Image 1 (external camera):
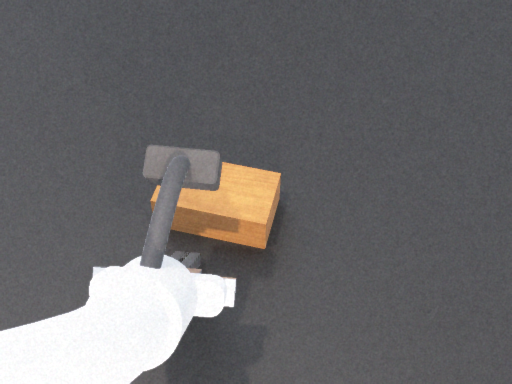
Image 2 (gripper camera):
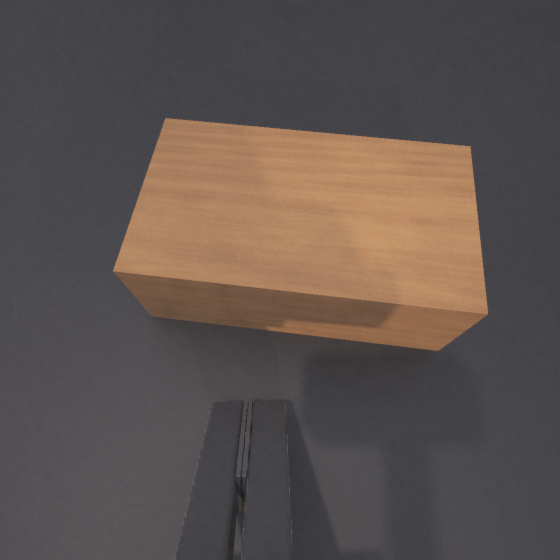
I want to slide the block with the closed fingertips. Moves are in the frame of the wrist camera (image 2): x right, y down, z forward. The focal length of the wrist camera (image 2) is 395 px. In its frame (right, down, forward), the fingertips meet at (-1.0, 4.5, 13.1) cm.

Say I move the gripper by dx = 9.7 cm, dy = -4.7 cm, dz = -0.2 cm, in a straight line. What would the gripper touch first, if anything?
The block

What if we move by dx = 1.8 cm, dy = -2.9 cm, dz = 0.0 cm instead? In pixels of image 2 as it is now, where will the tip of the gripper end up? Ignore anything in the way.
(304, 329)

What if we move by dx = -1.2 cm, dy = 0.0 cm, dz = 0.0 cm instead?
(212, 415)

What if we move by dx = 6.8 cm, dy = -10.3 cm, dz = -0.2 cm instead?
(457, 101)
